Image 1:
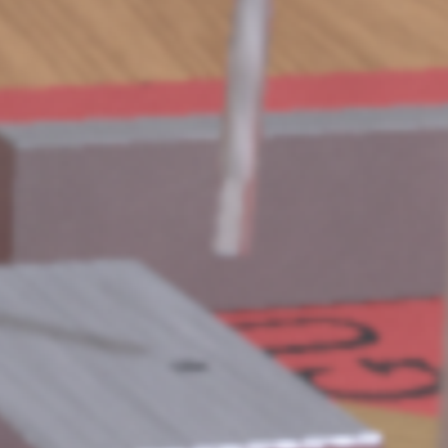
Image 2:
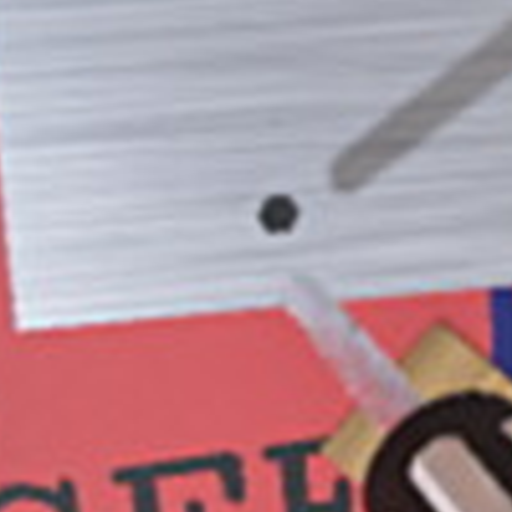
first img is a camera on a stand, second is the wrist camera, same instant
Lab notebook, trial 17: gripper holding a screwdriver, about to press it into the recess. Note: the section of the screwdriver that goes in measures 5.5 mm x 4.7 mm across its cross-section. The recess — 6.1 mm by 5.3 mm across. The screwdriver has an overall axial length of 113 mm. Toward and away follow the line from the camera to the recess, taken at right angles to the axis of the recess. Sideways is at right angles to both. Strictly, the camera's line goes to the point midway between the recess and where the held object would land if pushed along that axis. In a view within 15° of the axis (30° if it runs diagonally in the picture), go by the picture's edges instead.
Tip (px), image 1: (230, 253)
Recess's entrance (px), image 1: (189, 366)
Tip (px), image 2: (299, 290)
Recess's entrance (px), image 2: (278, 214)
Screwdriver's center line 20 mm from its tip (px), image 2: (359, 363)
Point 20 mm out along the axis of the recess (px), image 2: (304, 260)
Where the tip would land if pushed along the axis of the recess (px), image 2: (279, 252)
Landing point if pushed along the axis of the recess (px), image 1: (225, 364)
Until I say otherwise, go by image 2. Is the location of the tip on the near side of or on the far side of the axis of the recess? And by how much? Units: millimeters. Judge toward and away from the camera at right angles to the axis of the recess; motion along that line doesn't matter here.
Far side, 5 mm
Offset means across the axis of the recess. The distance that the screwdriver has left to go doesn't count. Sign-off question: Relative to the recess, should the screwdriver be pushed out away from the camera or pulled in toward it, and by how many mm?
In toward the camera, 5 mm
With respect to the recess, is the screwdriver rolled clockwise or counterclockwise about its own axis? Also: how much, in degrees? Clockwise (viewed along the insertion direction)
Hard to tell from this view: probably between 20.0° clockwise and 10.0° counterclockwise. I'd look again from closer, or from another side.
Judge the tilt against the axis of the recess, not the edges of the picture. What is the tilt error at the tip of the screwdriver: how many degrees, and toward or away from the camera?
10.6° toward the camera
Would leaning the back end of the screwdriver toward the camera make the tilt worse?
No
